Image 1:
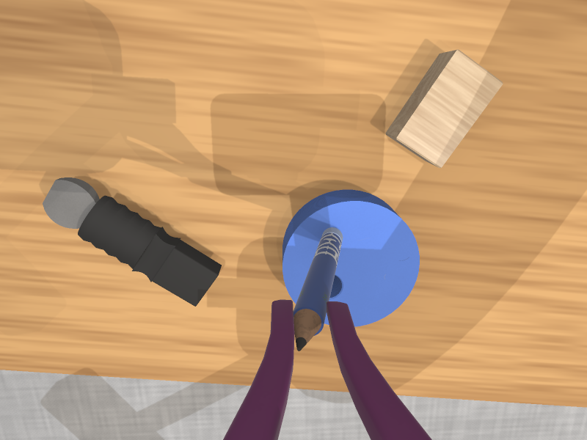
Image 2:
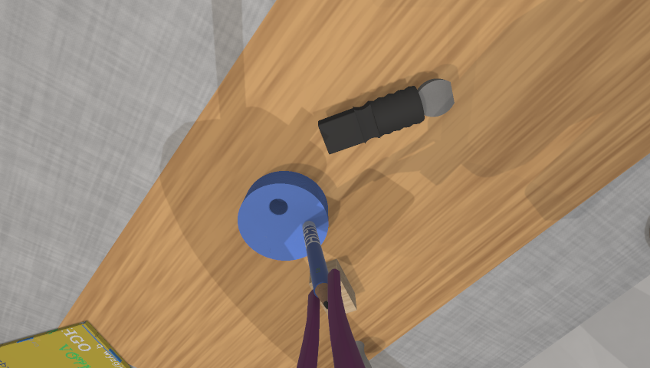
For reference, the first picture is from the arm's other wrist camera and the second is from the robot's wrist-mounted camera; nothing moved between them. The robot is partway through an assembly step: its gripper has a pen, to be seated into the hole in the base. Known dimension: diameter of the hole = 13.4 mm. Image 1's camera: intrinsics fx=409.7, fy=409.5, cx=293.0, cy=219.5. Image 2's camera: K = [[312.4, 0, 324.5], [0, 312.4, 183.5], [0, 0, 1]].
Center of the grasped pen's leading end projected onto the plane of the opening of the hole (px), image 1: (332, 235)
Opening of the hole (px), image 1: (328, 286)
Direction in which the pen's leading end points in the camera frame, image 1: [0.18, -0.28, 0.94]
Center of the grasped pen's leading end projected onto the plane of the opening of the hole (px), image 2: (308, 225)
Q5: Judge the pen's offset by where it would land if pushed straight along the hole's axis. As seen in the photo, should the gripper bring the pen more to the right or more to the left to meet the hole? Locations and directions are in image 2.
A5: It should bring it more to the left.
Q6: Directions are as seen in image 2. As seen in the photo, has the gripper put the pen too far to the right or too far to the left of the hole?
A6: It has put it too far to the right.
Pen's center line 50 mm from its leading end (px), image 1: (319, 279)
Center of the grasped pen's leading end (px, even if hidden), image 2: (308, 226)
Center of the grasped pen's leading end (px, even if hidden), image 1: (332, 236)
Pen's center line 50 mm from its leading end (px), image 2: (316, 260)
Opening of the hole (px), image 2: (278, 207)
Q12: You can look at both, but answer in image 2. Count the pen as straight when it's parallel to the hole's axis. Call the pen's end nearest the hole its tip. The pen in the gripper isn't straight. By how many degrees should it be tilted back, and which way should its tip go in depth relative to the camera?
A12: 11°, tip toward the camera
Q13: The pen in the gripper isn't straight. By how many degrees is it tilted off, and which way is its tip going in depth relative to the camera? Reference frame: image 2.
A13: 11°, tip away from the camera
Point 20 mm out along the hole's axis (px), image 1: (333, 306)
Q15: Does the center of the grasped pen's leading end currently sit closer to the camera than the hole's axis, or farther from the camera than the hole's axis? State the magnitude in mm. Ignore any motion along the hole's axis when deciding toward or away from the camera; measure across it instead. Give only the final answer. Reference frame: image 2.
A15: Farther, 12 mm
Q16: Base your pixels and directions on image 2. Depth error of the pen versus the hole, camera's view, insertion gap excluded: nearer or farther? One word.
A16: farther
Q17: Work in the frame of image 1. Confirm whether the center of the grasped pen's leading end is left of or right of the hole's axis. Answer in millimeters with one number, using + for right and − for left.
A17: +8
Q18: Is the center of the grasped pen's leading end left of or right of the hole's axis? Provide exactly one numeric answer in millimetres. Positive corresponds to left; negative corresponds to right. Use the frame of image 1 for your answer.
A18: -8
